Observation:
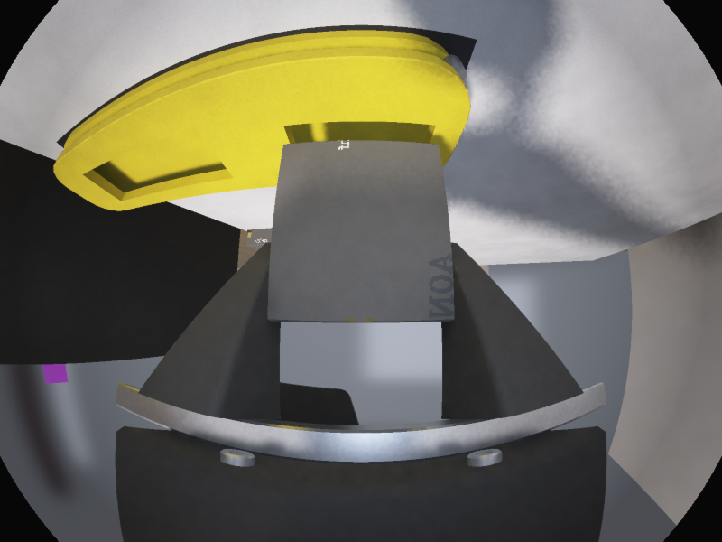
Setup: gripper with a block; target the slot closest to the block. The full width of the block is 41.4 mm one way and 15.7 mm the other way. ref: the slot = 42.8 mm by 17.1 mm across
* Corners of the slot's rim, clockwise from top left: (283,125), (435,125), (423,160), (296,161)
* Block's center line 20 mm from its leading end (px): (360,220)
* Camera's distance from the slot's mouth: 7.9 cm
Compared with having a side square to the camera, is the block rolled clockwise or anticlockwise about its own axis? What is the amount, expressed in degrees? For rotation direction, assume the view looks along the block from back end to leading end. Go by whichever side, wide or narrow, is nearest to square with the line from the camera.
0.0 degrees
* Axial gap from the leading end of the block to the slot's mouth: 0.006 m
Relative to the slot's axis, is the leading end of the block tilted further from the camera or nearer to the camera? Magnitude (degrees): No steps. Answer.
4.9 degrees nearer
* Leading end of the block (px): (360,155)
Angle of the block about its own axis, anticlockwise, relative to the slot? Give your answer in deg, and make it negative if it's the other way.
0.0
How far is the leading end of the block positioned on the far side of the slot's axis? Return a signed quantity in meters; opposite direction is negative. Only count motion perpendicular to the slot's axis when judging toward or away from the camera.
0.000
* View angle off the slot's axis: 47.2 degrees
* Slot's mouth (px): (359,141)
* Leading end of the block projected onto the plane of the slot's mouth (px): (360,140)
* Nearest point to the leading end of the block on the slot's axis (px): (359,156)
